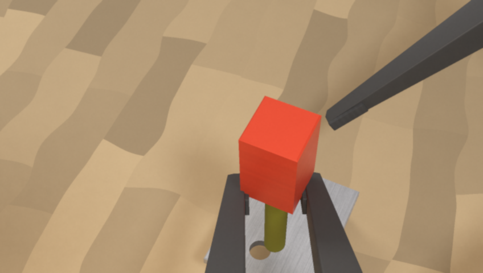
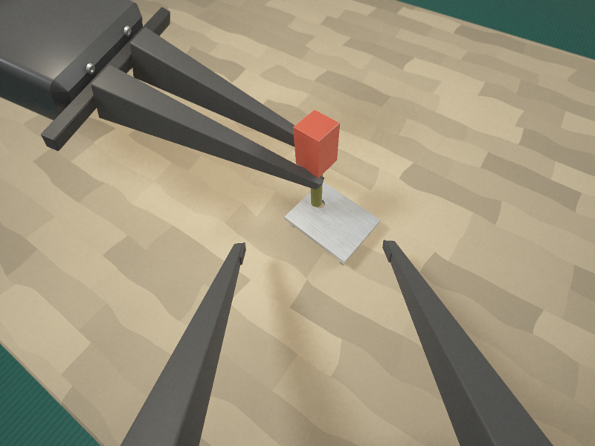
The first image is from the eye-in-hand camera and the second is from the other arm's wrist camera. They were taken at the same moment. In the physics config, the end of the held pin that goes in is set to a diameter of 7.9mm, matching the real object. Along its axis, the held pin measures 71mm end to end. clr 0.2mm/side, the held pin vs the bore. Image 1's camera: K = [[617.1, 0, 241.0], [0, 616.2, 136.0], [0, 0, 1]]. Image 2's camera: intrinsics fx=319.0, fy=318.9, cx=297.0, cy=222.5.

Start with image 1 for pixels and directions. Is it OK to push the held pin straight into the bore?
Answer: No. Swing the held pin's back end 3° away from the viewer, pivoting on its tip. Move the held pin 5 mm to the left and 1 mm away from the viewer. Then guide it straight in.

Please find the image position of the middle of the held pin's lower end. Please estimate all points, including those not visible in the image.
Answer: [274, 243]

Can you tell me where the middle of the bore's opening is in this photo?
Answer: [260, 250]

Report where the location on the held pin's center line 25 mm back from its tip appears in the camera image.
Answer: [276, 209]

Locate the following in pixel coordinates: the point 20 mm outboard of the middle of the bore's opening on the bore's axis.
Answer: [261, 222]

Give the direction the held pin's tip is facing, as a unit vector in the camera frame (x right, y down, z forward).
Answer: [0.02, 0.59, 0.80]

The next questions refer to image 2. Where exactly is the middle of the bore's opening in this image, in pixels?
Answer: [319, 203]

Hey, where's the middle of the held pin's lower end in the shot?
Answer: [316, 202]

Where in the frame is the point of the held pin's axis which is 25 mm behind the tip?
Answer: [316, 180]

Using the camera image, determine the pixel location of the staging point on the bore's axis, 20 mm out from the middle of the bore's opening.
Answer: [320, 187]

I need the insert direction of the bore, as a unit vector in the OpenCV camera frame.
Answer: [0.01, 0.50, 0.87]

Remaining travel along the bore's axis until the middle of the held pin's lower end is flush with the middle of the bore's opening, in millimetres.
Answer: 8 mm

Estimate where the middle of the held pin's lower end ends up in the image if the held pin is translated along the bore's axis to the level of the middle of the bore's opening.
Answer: [316, 208]

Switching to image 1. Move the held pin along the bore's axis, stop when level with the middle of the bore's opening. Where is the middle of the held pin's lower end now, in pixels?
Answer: [273, 253]

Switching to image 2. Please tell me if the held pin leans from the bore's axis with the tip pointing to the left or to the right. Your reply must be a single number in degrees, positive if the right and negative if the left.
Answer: 2

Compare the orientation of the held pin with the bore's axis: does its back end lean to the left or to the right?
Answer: Left
